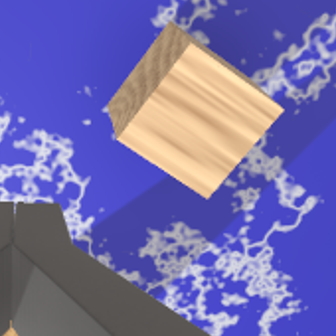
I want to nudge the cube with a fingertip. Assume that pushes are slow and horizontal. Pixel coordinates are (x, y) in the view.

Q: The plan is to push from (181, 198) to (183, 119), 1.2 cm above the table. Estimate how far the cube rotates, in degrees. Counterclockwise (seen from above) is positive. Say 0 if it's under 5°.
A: 10
